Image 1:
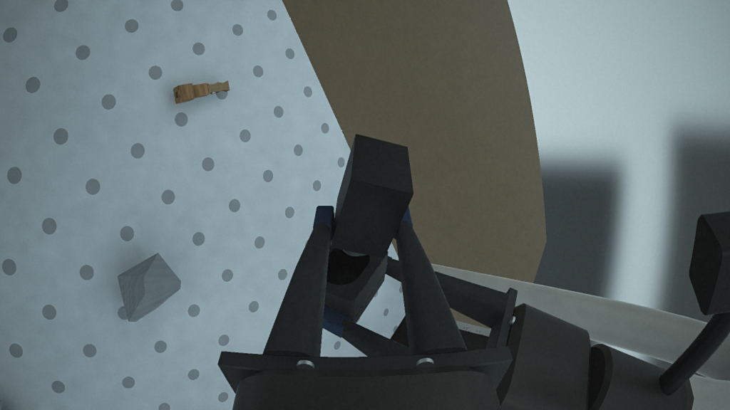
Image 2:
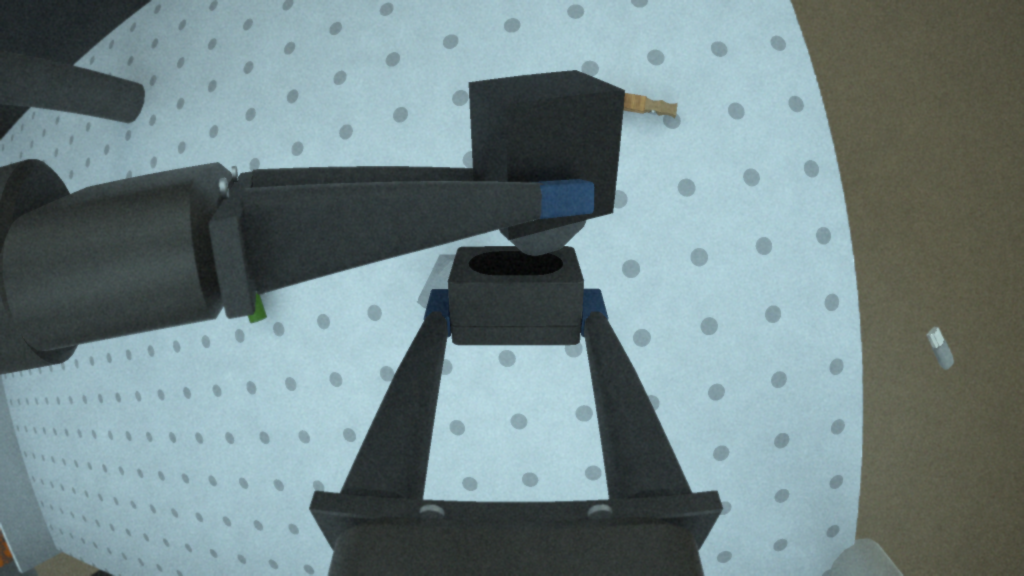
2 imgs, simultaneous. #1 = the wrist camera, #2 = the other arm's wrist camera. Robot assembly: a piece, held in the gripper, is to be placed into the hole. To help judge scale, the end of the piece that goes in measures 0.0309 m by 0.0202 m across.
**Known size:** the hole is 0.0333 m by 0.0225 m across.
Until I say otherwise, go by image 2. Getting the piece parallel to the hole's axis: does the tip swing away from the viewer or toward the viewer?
toward
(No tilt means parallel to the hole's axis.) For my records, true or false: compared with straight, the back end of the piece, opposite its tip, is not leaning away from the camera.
True
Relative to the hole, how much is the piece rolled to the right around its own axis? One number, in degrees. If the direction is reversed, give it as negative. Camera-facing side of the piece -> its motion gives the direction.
+25.8
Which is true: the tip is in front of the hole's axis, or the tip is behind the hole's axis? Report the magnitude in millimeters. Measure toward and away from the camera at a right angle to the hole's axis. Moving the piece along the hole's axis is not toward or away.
behind, 0.7 mm
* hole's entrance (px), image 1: (344, 263)
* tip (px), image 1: (352, 244)
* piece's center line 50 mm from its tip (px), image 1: (378, 172)
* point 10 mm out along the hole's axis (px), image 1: (345, 249)
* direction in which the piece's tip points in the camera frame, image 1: [-0.26, 0.73, 0.63]
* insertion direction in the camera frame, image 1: [-0.06, 0.82, 0.56]
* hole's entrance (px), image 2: (515, 262)
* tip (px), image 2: (542, 244)
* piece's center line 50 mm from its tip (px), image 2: (545, 105)
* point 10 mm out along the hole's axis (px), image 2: (515, 235)
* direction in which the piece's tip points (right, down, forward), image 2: [0.01, 0.78, 0.62]
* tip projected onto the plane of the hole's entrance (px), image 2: (541, 262)
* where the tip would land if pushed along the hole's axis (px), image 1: (352, 253)
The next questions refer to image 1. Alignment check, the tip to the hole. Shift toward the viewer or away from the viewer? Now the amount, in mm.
toward, 8.3 mm
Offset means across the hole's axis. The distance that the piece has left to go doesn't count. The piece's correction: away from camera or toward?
Toward the camera.
